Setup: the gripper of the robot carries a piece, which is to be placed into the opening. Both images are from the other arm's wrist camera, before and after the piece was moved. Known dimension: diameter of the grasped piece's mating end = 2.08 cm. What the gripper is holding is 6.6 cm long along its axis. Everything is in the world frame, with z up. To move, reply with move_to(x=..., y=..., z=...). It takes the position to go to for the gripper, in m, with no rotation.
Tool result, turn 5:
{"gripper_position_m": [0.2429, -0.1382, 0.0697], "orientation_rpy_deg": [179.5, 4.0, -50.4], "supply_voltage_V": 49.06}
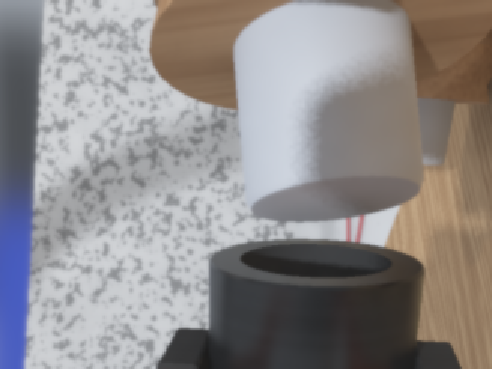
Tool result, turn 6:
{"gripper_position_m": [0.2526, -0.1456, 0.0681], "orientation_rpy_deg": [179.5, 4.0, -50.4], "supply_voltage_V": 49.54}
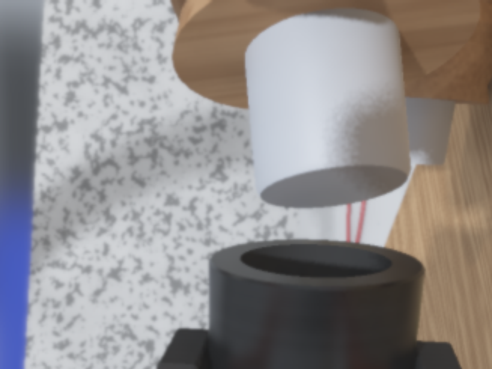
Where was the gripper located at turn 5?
[0.2429, -0.1382, 0.0697]
